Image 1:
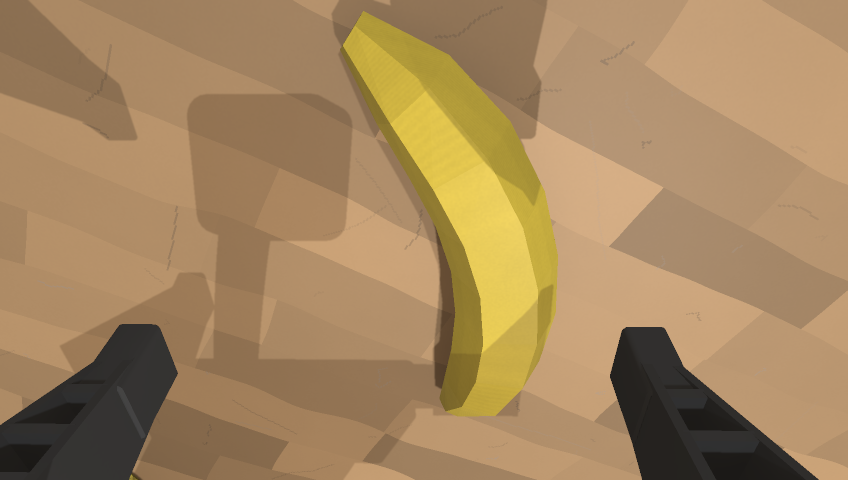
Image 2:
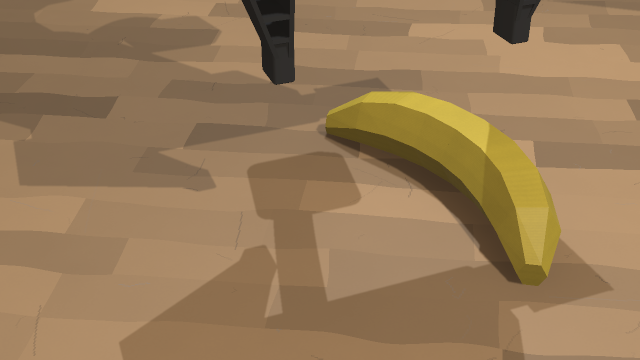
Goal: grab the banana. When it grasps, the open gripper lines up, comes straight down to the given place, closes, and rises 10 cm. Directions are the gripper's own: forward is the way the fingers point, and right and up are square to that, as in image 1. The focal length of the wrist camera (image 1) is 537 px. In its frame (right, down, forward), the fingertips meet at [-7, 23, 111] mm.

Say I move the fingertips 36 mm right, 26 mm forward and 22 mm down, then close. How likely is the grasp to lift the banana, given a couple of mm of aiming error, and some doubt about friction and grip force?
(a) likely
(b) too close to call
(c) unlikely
c

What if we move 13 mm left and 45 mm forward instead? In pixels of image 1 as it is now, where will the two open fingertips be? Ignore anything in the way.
[190, 231] and [522, 231]

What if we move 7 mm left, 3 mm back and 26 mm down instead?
[165, 440] and [564, 444]

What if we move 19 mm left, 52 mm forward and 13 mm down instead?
[190, 253] and [494, 254]

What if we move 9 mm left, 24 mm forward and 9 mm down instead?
[182, 304] and [545, 306]
